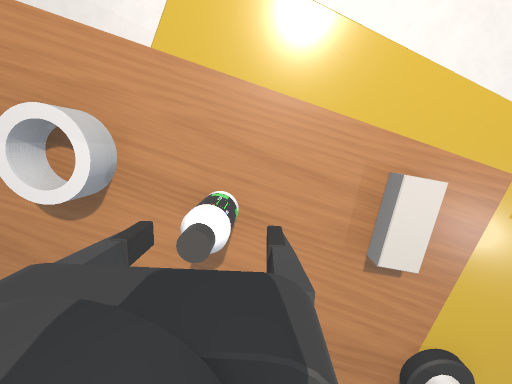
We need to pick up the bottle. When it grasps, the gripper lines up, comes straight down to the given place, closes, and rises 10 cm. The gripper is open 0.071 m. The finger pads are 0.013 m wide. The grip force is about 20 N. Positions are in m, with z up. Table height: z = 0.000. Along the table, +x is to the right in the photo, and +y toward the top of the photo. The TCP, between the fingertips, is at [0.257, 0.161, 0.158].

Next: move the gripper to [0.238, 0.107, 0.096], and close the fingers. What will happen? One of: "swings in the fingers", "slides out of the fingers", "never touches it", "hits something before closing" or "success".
never touches it

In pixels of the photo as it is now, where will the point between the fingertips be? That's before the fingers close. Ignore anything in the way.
[206, 266]
